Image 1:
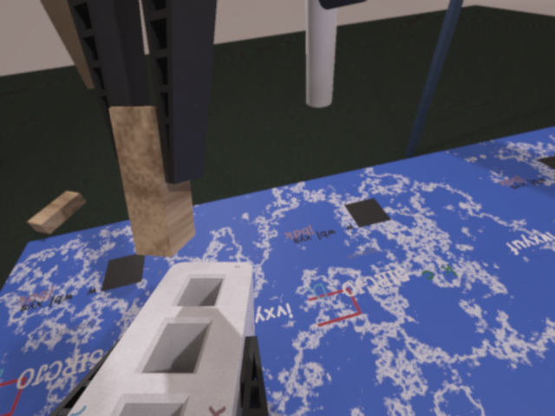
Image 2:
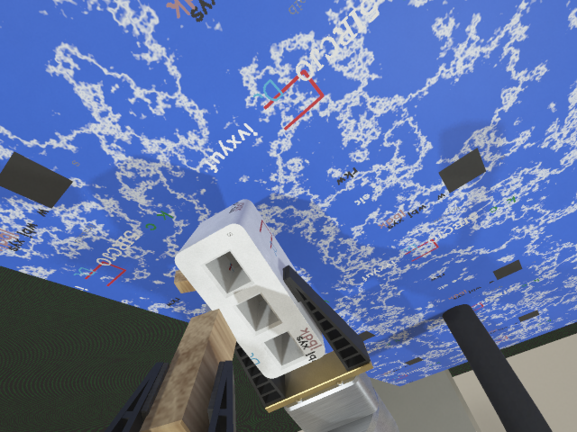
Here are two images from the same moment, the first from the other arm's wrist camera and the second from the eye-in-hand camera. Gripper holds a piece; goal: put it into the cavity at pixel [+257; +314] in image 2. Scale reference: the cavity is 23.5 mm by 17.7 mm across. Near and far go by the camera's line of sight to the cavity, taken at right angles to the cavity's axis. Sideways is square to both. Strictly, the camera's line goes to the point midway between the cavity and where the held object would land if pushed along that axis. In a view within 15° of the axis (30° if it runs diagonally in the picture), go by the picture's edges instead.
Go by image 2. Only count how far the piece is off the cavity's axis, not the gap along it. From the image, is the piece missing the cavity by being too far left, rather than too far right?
Yes
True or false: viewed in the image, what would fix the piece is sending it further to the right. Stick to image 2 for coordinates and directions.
True
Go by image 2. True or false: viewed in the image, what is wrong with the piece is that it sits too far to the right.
False
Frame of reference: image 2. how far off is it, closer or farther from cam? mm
closer, 11.0 mm
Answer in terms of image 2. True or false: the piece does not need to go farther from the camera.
False
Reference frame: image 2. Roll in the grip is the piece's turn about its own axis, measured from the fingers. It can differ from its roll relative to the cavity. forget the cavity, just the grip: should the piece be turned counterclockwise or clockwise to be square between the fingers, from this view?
clockwise
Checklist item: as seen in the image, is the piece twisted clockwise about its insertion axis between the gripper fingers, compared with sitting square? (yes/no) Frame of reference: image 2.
No
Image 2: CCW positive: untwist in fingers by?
-20°
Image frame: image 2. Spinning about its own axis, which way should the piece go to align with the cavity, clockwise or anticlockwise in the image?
It should go anticlockwise.
